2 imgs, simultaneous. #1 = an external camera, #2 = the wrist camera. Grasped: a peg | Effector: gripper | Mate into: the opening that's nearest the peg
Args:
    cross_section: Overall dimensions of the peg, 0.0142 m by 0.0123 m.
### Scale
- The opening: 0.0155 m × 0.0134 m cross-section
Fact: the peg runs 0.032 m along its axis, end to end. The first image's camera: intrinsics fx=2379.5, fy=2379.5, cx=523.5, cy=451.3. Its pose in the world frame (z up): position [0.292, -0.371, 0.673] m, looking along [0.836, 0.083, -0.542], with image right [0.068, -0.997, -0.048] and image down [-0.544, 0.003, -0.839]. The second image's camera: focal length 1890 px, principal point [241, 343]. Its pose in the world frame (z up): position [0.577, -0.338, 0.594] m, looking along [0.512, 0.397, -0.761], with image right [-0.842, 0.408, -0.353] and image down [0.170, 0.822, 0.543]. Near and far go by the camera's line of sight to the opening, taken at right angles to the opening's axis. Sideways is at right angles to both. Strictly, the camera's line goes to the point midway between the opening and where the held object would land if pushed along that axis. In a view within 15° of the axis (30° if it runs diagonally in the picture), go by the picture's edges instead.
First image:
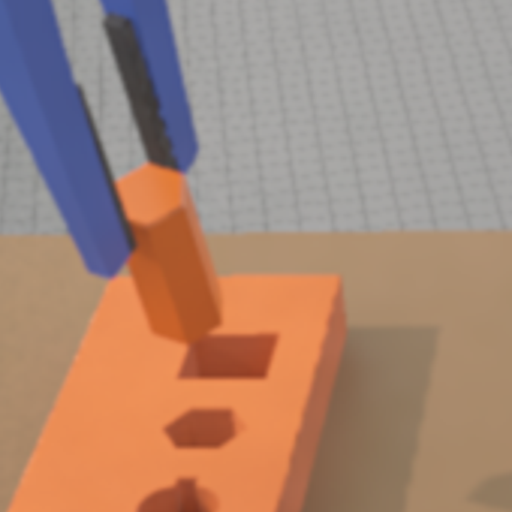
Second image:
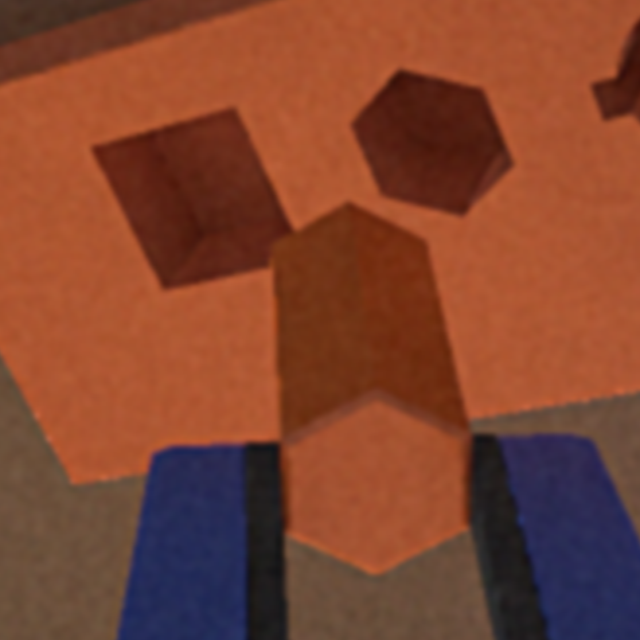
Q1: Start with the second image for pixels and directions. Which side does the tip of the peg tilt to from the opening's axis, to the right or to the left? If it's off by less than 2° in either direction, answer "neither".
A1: left
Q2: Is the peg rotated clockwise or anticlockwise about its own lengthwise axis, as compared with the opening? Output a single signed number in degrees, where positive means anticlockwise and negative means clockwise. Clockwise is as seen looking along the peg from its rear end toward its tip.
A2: -23
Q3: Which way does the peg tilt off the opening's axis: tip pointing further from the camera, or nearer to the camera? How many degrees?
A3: further, 17°
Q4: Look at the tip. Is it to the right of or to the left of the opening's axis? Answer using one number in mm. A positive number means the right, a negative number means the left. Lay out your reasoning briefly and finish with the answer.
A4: Tip at [348, 279], opening at [431, 144]
Gap along the axis ≈ 23.0 mm
Pushed straight in, it lands at [428, 147]
Its miss has a component of 1.0 px to the left
Scale that way ≈ 11.16 px/mm
Offset = 1.0 / 11.16 = 0.1 mm
Answer: -0.1
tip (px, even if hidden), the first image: [187, 315]
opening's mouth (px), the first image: [204, 428]
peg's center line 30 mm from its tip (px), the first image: [149, 202]
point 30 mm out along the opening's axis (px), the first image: [183, 280]
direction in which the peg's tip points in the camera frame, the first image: [0.09, 0.57, 0.82]
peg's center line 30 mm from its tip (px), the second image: [374, 470]
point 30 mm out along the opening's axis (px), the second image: [323, 323]
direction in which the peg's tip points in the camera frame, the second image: [-0.01, -0.45, 0.89]
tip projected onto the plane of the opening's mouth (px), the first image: [203, 427]
